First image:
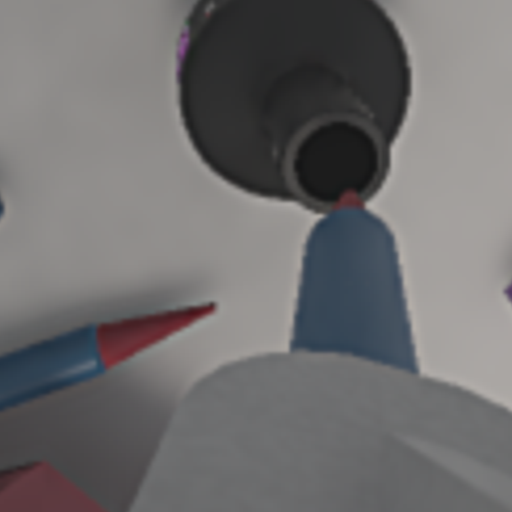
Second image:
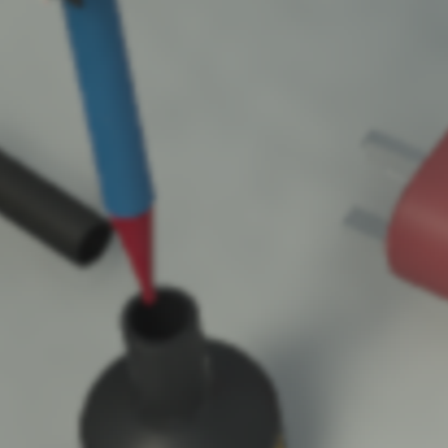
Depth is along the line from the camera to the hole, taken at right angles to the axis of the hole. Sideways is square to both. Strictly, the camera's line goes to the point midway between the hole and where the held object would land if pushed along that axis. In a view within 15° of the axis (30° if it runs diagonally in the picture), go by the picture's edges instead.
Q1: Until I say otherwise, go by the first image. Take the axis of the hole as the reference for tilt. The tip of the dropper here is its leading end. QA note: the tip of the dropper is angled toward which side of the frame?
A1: Right

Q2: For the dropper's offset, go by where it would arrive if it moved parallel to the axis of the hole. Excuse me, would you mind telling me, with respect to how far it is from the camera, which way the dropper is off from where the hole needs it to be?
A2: Too far from the camera

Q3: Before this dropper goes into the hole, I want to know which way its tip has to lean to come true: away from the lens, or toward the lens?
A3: Toward the lens
